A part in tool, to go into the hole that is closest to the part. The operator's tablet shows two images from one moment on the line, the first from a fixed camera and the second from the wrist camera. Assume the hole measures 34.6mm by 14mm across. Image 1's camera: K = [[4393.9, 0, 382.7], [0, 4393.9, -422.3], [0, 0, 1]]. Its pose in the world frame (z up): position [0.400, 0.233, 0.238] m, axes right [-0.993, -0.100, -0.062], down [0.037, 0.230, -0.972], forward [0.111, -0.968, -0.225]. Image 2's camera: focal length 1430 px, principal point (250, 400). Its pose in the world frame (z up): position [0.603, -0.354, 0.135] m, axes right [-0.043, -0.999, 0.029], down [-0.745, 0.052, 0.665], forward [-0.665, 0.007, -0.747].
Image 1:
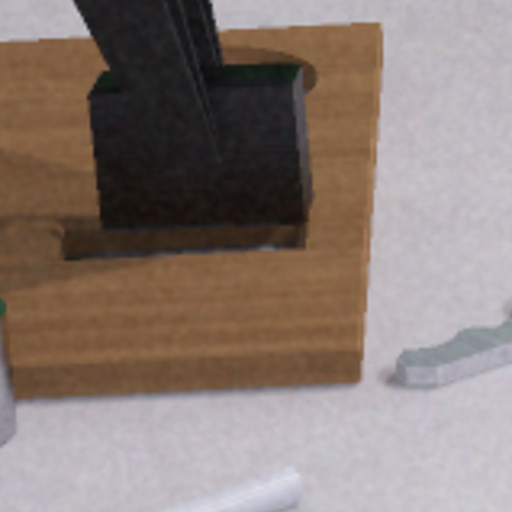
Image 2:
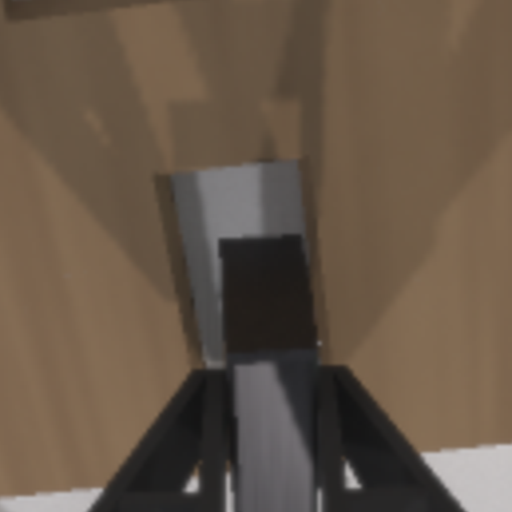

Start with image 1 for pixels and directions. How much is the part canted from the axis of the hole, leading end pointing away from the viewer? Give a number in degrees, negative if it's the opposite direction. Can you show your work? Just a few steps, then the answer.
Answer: If it were straight, the part would be seen about 69° from end-on
It's seen about 71° from end-on
Its tail end leans 71 - 69 = 2° away from the viewer, so its leading end points toward the viewer
So: -2
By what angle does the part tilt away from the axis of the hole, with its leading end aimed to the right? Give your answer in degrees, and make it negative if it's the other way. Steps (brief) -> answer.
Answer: Leading end at (208, 219)
10 mm back along its center line: (202, 153)
If it were straight, that would be at (203, 153)
The difference has a component of 1.7 px to the left
At about 6.99 px/mm, that's 1.7 / 6.99 = 0.2 mm
Its tail end leans asin(0.2 / 10) = 1° that way, so its leading end points to the right
So: 1
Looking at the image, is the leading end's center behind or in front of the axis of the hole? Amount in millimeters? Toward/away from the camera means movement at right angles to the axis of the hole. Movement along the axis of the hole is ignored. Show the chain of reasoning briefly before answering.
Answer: Image 1: leading end at (208, 219), hole at (178, 233)
Image 2: leading end at (262, 340), hole at (251, 302)
Let g be the gap along the axis, d the offset away from image 1's camera, and s the offset to the right in image 1
s ≈ 4.5 mm
In image 1 it looks 1.6 mm out along the axis: 0.93 g + 0.36 d = 1.6
In image 2 it looks 1.0 mm across the axis (right is positive): 0.99 d + 0.17 s = 1.0
Solving: g = 1.6 mm, d = 0.2 mm
So: 0.2 mm behind
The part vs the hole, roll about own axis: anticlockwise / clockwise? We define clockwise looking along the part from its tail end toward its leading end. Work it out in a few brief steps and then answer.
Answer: Across its leading end, its midline runs from (113, 223) to (304, 215)
Matched to the hole, that would run from (112, 226) to (305, 212)
So it's rolled about 6° clockwise
So: Clockwise
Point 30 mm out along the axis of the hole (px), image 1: (163, 35)
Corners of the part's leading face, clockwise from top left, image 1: (117, 214), (308, 206), (301, 224), (108, 232)
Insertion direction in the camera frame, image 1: [0.06, 0.97, 0.23]
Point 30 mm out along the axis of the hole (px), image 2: (260, 489)
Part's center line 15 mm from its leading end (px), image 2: (270, 425)
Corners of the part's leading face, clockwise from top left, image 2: (225, 240), (293, 236), (295, 430), (234, 433)
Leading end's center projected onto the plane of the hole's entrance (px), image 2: (262, 331)
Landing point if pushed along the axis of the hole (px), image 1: (209, 230)
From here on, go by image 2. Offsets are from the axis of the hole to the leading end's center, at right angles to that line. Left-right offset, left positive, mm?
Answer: -1.0 mm
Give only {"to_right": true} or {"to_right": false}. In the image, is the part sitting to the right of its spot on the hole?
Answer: {"to_right": true}
